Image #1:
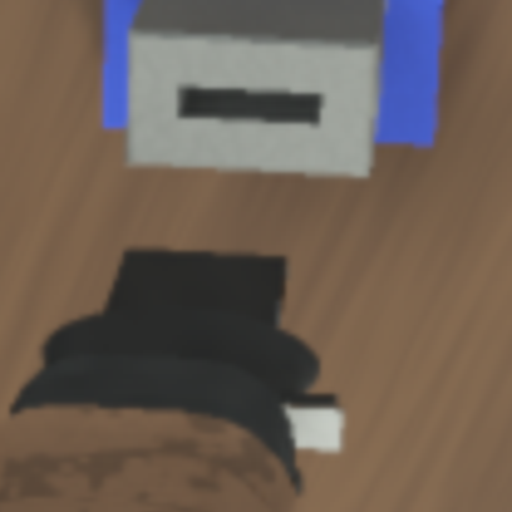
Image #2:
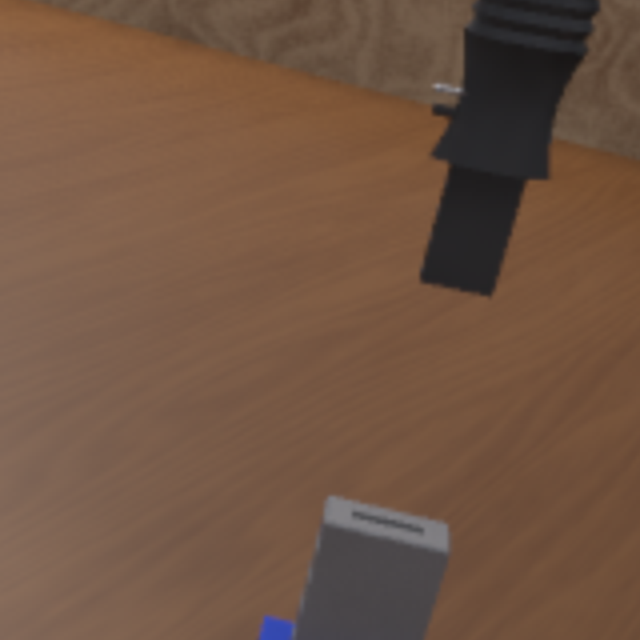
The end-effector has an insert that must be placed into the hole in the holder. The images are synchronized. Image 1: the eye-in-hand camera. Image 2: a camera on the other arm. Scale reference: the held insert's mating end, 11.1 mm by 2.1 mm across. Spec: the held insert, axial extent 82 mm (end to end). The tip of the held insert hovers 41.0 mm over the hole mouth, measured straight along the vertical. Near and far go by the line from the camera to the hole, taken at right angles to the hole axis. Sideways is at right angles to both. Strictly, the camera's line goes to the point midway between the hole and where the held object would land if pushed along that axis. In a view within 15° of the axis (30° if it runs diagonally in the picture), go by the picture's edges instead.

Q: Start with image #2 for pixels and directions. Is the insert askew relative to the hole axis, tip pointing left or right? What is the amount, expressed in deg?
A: 0 deg
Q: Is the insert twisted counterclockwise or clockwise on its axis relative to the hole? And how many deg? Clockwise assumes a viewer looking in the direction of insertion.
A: 0 deg
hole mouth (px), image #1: [249, 105]
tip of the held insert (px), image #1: [206, 265]
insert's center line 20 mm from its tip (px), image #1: [179, 366]
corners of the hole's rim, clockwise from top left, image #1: [178, 86], [321, 93], [320, 124], [177, 117]
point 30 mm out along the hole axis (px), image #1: [219, 217]
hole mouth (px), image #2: [388, 522]
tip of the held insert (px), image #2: [455, 288]
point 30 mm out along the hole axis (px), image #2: [436, 354]
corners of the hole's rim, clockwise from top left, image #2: [352, 510], [423, 527], [424, 534], [352, 517]
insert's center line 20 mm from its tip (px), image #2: [491, 162]
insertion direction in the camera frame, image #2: [-0.13, 0.91, 0.39]
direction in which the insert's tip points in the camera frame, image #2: [-0.13, 0.91, 0.39]
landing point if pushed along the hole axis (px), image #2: [388, 522]
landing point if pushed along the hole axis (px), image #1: [249, 105]
